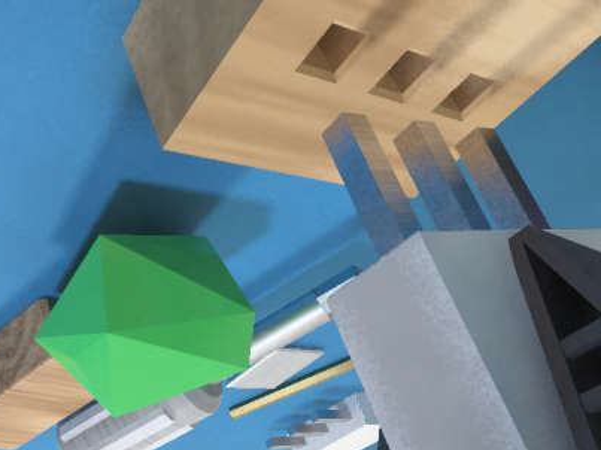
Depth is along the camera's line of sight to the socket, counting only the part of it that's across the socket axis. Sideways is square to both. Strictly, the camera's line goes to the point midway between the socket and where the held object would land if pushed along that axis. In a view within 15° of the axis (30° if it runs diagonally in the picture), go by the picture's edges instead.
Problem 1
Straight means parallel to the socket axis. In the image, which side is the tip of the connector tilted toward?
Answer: Right
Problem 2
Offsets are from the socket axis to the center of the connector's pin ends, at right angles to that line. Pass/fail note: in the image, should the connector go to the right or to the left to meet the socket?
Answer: To the right
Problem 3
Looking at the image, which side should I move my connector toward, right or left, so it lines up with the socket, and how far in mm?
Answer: Right, 2.3 mm
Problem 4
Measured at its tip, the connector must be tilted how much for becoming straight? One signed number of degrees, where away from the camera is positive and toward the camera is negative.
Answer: +7°
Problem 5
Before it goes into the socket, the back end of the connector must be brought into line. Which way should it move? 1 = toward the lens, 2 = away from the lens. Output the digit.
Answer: 1
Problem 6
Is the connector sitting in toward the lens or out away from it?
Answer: out
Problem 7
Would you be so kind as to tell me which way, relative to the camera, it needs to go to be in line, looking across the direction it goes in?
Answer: Toward the camera
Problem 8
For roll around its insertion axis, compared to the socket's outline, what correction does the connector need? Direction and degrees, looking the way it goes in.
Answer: Clockwise 4°
